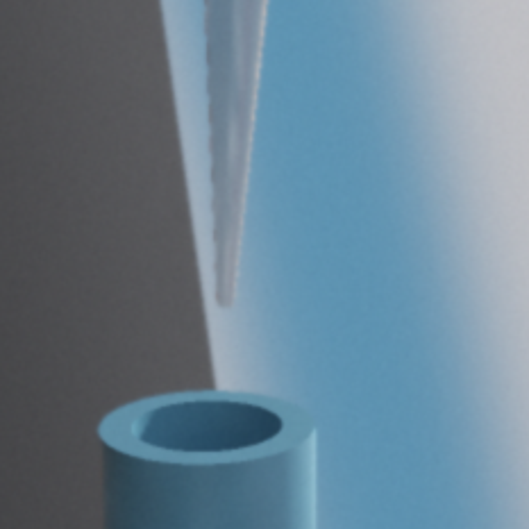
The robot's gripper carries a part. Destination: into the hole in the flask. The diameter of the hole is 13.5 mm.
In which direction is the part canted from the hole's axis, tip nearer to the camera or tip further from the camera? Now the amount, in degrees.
Further, 15°

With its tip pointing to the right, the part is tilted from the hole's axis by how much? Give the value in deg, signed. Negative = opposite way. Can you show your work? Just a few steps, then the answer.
Tip at (225, 303)
20 mm back along its center line: (232, 88)
If it were straight, that would be at (221, 71)
The difference has a component of 10.1 px to the right
At about 12.05 px/mm, that's 10.1 / 12.05 = 0.8 mm
Its back end leans asin(0.8 / 20) = 2° that way, so its tip points to the left
Answer: -2

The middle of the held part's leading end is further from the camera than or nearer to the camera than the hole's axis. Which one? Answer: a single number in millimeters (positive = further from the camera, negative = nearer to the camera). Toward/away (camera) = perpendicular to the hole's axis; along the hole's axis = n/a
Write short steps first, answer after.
Tip at (225, 303), hole at (207, 425)
Gap along the axis ≈ 12.4 mm
Pushed straight in, it lands at (227, 444)
Its miss has a component of 19.7 px nearer to the camera
Scale that way ≈ 3.93 px/mm
Offset = 19.7 / 3.93 = 5.0 mm
Answer: -5.0

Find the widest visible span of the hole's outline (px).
151 px

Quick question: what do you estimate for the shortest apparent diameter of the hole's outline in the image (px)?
51 px

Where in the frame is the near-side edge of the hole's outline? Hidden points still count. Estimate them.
(207, 452)

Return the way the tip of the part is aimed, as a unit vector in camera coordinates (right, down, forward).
[-0.04, 0.94, 0.34]

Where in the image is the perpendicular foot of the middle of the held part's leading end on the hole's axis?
(204, 288)
